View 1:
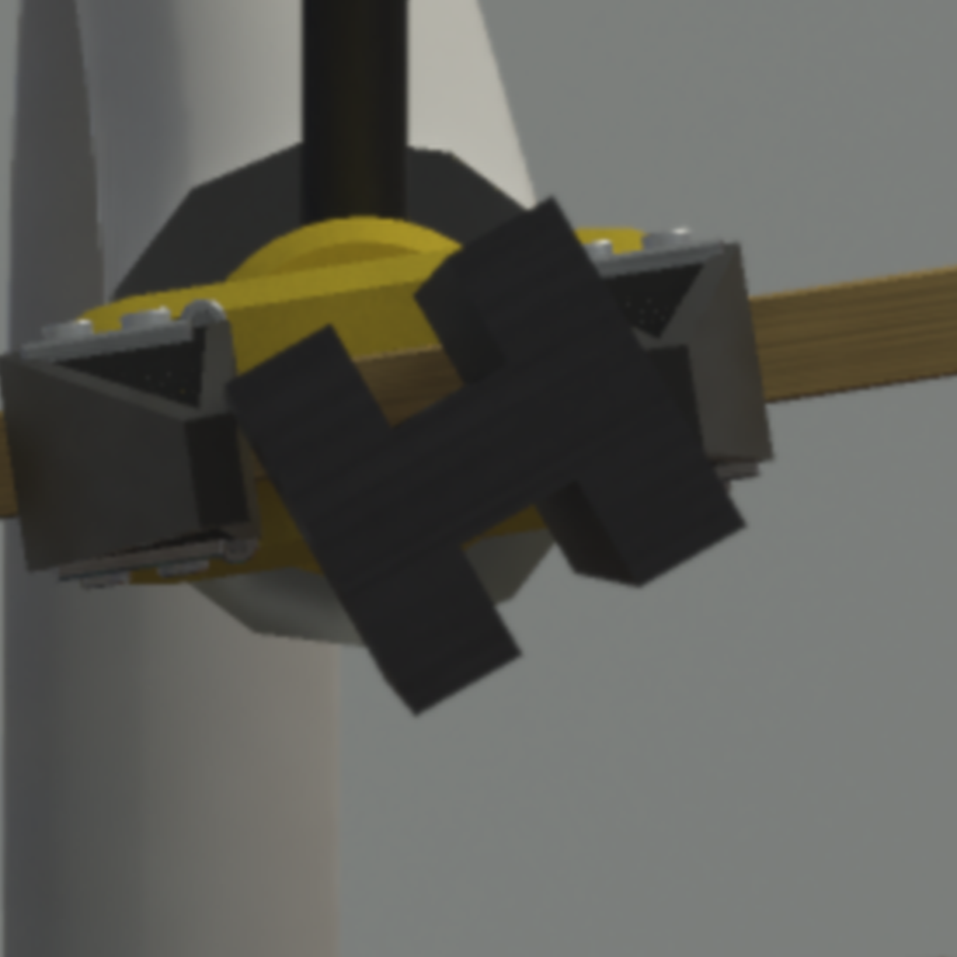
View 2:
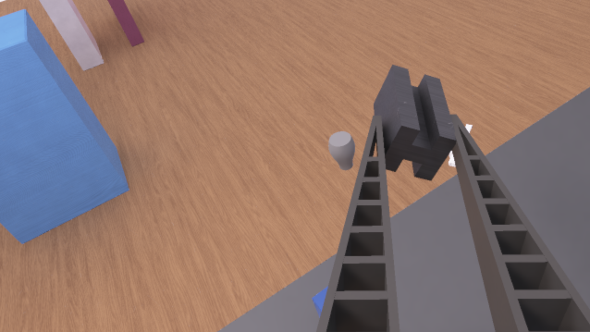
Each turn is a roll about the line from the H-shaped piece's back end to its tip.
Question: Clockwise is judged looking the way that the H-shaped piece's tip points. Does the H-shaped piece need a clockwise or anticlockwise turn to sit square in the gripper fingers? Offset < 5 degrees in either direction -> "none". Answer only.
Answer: anticlockwise
